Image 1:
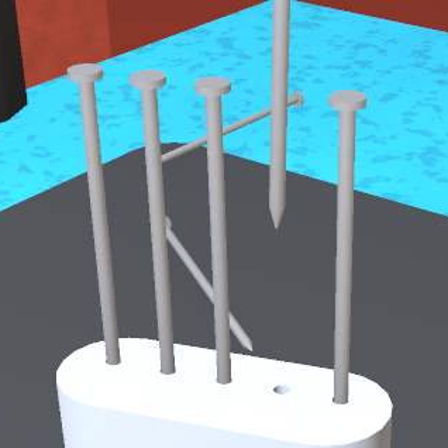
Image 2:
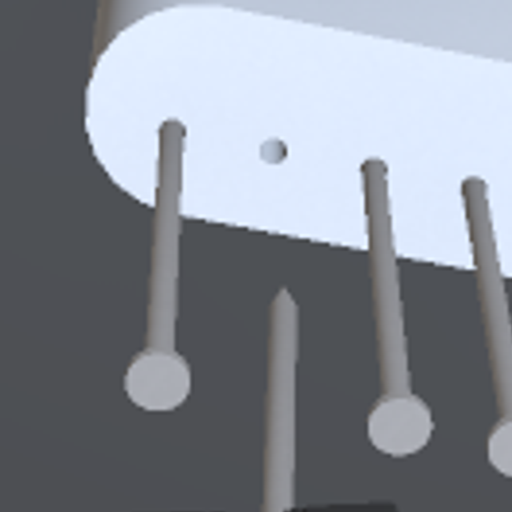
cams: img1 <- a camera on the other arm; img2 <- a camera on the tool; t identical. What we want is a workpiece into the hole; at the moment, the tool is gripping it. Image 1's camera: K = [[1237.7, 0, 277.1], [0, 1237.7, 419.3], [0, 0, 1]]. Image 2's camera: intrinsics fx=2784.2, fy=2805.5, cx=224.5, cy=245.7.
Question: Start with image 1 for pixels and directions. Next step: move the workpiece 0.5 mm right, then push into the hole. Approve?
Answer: Not yet. Swing the workpiece's rear end 2.4° to the near side, pivoting on its tip. Then make that move, and push it straight in.
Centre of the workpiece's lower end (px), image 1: (276, 228)
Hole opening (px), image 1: (281, 389)
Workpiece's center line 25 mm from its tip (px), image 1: (280, 36)
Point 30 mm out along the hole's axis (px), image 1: (280, 194)
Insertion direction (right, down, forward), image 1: [0.01, 0.83, 0.56]
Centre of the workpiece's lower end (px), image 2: (283, 289)
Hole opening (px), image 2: (273, 151)
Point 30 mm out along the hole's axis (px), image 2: (277, 314)
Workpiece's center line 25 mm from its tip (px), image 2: (278, 467)
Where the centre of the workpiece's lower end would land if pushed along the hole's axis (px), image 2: (279, 155)
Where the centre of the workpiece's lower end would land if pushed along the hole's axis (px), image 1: (278, 388)
